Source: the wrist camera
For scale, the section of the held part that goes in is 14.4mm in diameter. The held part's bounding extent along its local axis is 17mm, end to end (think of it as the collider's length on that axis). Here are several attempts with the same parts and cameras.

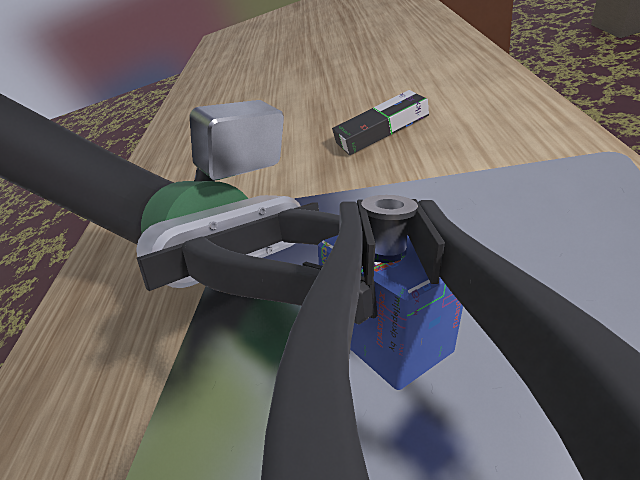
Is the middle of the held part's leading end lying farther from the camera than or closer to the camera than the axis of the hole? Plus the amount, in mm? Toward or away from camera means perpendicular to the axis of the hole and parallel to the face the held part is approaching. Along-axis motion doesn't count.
1 mm farther

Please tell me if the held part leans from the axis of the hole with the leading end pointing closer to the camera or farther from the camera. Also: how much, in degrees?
0 deg
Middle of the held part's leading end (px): (386, 246)
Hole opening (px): (381, 250)

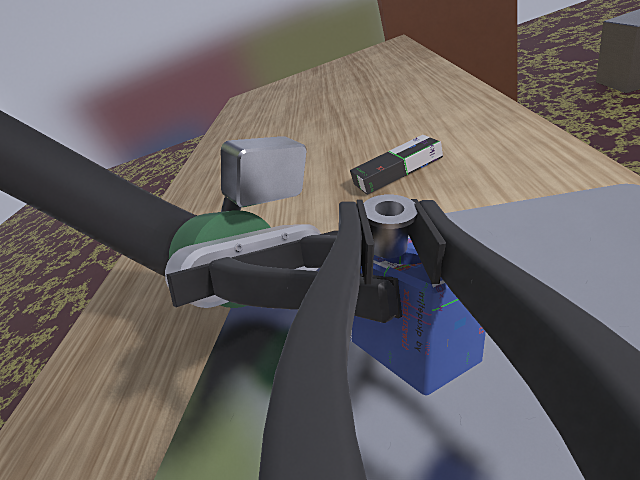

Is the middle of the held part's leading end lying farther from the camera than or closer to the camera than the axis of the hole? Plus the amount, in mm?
3 mm closer

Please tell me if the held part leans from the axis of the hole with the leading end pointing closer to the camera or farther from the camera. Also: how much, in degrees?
18 deg farther
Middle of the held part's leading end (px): (387, 246)
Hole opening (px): (404, 255)

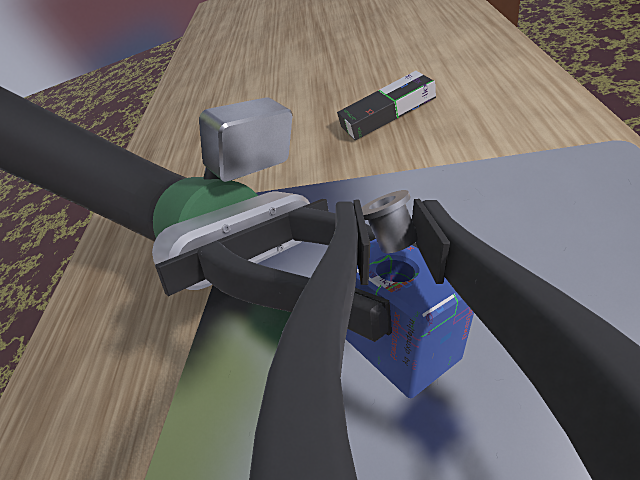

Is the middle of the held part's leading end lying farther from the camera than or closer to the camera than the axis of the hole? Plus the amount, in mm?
2 mm closer

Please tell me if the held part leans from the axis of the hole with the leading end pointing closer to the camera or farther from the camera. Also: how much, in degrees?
9 deg closer
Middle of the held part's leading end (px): (399, 243)
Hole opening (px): (395, 267)

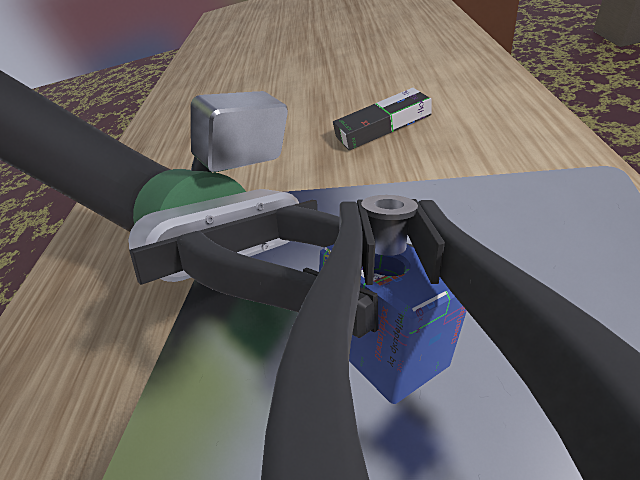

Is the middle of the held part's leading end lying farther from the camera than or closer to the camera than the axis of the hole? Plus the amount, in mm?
5 mm farther

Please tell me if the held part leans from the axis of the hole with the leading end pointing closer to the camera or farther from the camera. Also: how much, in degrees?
1 deg closer
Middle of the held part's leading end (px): (386, 246)
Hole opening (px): (385, 262)

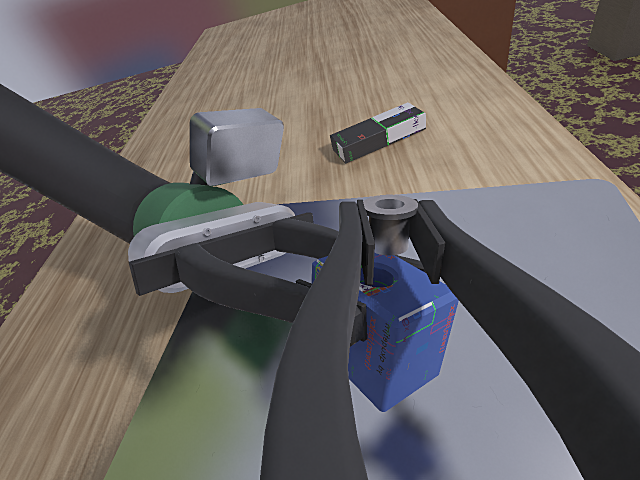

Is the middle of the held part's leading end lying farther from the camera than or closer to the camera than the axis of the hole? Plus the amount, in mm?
3 mm farther
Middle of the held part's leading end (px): (388, 246)
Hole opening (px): (374, 273)

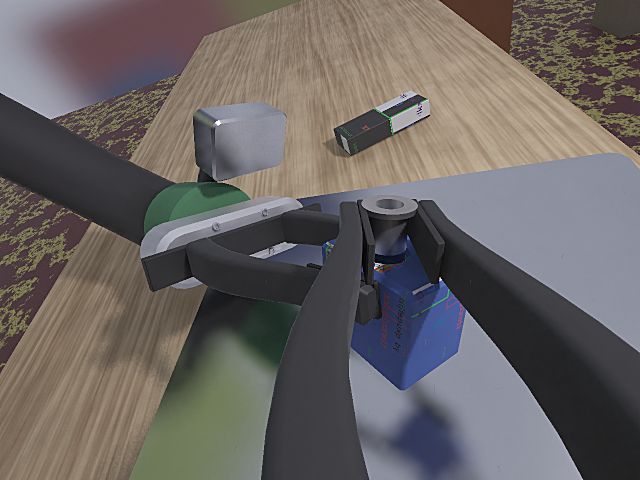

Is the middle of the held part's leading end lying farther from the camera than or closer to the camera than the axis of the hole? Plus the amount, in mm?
0 mm

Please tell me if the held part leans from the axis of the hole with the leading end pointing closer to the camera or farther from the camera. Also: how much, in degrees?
0 deg
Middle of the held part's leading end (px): (386, 246)
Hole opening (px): (385, 252)

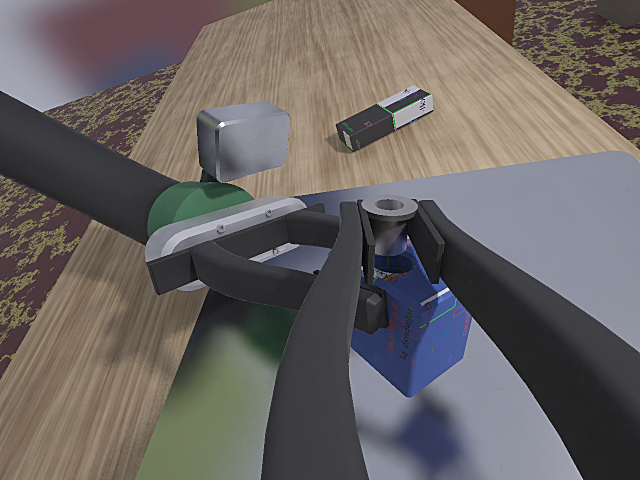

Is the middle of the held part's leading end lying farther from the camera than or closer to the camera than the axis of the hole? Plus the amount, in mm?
1 mm farther

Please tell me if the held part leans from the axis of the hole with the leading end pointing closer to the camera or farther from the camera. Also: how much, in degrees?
0 deg
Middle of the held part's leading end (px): (386, 246)
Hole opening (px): (392, 260)
